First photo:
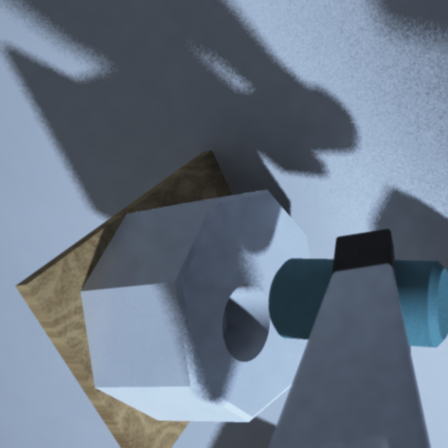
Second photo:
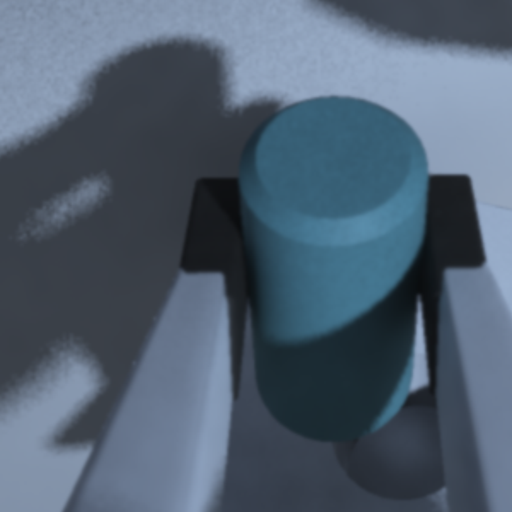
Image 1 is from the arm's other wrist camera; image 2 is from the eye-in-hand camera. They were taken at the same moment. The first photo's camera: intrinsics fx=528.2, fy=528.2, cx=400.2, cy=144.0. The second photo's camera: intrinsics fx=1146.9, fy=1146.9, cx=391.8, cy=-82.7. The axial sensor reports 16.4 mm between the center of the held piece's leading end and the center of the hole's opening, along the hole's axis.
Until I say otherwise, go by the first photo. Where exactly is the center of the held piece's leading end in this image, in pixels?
(284, 297)
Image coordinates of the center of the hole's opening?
(247, 322)
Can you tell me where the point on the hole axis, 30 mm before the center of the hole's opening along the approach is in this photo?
(336, 316)
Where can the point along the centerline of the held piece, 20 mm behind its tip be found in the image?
(351, 299)
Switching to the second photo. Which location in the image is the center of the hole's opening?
(405, 422)
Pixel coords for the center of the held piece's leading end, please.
(334, 372)
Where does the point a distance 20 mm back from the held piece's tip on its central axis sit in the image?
(334, 288)
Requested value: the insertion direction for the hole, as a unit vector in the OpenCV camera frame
[0.11, 0.76, 0.64]
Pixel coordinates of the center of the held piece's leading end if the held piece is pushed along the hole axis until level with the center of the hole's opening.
(350, 429)
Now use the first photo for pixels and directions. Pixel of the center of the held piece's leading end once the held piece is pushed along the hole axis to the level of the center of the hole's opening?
(236, 301)
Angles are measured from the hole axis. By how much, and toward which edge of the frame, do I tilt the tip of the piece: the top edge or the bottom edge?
6° toward the bottom edge
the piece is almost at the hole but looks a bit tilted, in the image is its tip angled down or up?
its tip is angled up.
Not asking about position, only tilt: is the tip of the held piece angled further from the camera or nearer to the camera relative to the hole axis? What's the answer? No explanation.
nearer
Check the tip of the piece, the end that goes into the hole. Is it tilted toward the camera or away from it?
Toward the camera
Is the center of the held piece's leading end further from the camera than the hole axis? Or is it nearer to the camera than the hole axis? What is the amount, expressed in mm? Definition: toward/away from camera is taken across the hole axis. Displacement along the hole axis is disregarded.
5 mm nearer
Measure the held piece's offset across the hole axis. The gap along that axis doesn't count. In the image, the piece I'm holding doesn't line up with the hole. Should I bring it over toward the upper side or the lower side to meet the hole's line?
lower
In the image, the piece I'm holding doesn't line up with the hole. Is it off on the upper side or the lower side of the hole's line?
upper
